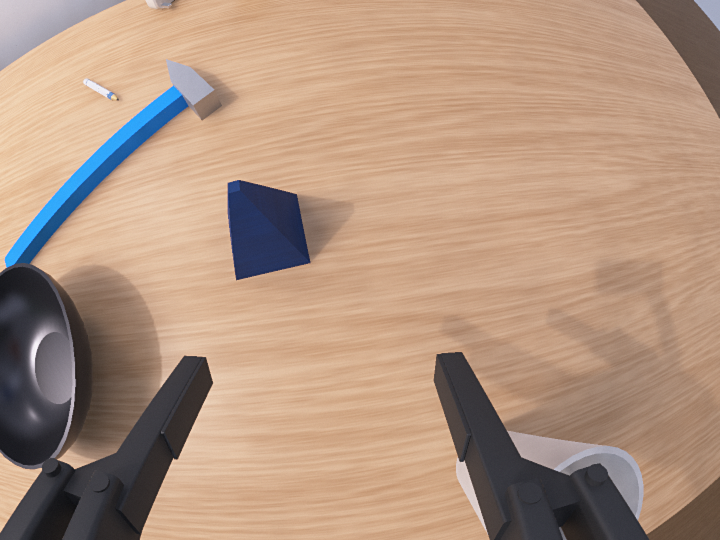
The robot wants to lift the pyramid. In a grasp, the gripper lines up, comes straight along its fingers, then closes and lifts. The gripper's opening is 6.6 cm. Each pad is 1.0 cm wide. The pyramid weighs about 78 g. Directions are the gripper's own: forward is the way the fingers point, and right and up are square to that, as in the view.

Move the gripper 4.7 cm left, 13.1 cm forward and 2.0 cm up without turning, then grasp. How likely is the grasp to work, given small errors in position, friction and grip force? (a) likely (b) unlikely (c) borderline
a

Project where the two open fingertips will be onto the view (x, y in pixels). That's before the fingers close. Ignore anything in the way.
[209, 216] and [310, 211]

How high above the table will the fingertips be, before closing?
3.8 cm

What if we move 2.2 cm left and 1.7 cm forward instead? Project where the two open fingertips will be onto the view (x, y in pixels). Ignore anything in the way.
[169, 339] and [356, 340]

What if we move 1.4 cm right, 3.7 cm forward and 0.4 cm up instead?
[274, 303] and [449, 298]

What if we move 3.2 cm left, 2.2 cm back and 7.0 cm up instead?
[17, 148] and [293, 89]

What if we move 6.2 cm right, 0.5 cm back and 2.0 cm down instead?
[419, 428] and [595, 400]

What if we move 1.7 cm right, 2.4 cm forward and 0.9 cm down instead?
[282, 352] and [464, 345]

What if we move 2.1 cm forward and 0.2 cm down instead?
[230, 339] and [421, 336]

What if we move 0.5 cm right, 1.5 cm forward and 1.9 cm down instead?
[248, 389] and [435, 385]

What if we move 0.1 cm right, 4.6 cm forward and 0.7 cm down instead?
[251, 318] and [410, 315]
